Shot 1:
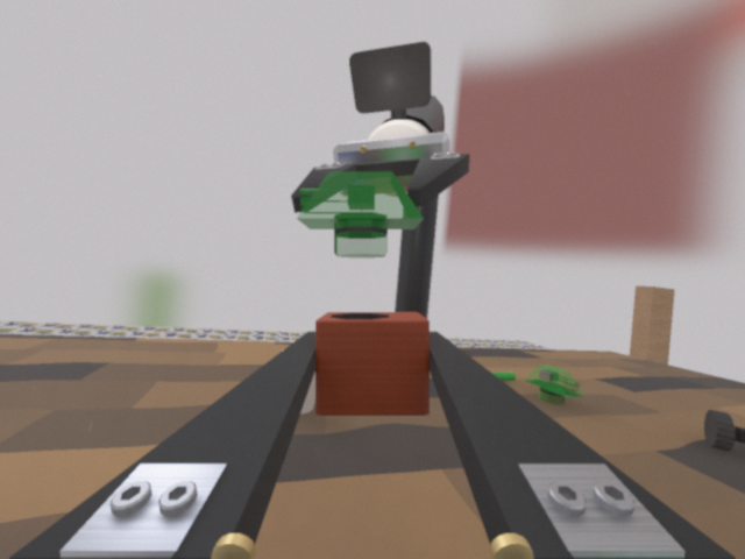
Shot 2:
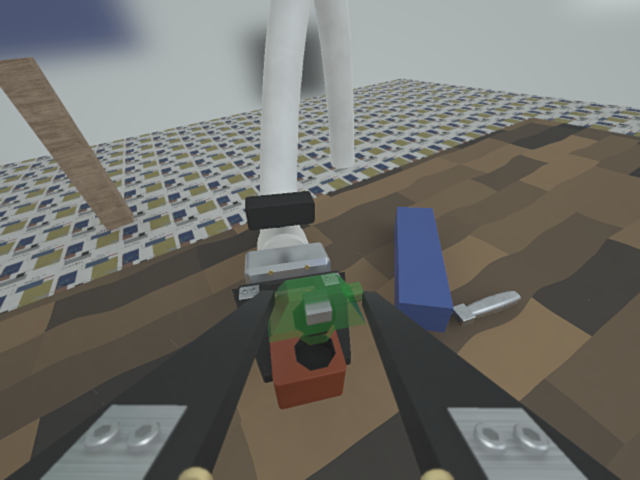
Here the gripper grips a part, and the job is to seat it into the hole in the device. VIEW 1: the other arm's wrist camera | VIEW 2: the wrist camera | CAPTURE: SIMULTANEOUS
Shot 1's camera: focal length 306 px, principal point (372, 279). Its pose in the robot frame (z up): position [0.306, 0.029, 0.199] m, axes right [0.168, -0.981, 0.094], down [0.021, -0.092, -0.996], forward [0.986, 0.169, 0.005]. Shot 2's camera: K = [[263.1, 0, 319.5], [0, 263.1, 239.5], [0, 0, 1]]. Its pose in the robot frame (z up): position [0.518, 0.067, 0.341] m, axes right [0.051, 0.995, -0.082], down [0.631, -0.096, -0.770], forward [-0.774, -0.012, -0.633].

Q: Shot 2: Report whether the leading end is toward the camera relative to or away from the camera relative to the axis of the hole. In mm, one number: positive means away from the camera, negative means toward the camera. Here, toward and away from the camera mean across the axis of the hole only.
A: -0.6

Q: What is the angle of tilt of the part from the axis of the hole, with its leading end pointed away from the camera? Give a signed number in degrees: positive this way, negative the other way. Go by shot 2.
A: 0
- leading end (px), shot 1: (361, 256)
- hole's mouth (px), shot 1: (360, 315)
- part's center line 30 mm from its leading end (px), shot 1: (361, 186)
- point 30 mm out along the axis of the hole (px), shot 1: (360, 245)
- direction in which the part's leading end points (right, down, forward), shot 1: [0.00, 1.00, 0.00]
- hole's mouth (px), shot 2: (314, 349)
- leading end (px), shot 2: (314, 326)
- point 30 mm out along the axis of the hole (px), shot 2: (314, 321)
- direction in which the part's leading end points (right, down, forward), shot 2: [-0.01, 0.79, 0.62]
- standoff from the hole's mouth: 25.5 mm
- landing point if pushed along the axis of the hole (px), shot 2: (314, 350)
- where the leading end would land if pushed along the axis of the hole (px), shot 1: (361, 315)
